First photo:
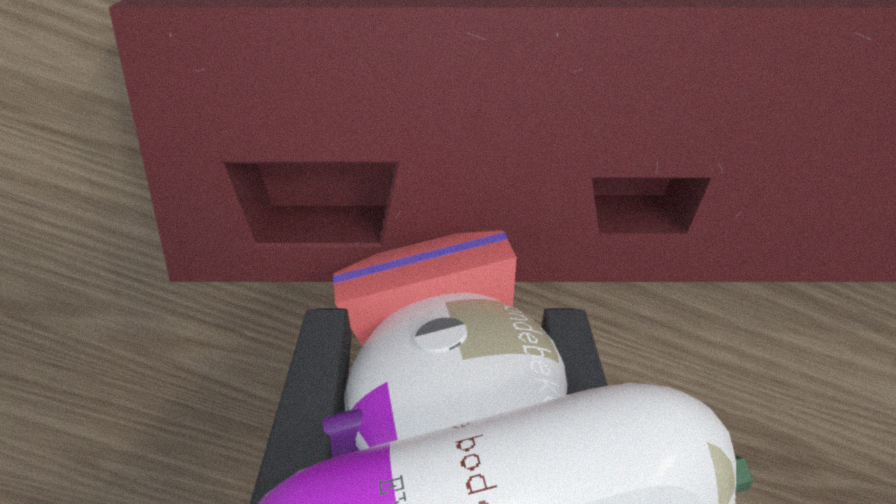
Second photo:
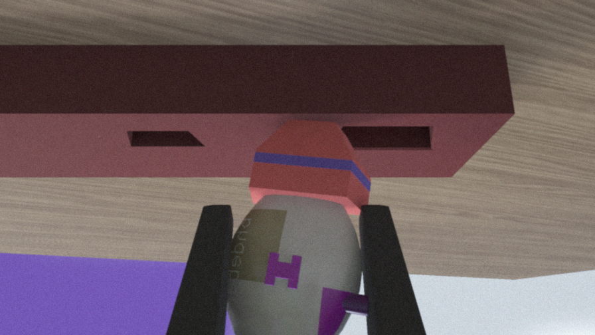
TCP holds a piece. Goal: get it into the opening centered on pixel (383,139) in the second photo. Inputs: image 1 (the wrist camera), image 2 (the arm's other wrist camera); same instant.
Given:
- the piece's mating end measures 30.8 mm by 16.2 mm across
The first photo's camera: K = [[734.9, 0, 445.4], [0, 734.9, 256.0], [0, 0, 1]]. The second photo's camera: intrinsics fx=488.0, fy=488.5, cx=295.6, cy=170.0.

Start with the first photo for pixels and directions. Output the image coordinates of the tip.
(420, 261)

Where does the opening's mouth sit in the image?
(313, 206)

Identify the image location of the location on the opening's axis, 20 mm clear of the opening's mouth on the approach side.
(294, 260)

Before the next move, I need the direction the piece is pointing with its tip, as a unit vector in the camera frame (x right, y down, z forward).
[-0.16, -0.48, 0.86]

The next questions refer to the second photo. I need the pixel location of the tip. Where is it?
(314, 127)

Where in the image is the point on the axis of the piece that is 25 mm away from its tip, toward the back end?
(299, 220)

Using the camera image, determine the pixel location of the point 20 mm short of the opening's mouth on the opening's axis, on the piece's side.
(387, 207)

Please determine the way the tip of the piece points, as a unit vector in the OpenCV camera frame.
[0.16, -0.94, 0.30]

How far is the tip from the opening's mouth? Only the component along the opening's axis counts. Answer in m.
0.0013 m

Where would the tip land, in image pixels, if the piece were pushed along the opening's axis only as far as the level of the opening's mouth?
(314, 122)

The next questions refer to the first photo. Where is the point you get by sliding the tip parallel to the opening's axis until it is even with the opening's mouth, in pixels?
(420, 258)

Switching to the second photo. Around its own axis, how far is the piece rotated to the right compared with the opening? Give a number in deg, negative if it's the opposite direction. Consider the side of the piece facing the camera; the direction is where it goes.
-11

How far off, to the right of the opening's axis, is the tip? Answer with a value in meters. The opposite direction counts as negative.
-0.0185

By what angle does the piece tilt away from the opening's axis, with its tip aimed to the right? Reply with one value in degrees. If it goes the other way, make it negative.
9

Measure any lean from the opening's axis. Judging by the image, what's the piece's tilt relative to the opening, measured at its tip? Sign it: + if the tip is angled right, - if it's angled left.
9°

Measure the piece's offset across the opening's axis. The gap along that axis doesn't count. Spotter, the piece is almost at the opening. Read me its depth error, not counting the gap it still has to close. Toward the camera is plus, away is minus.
+13.7 mm
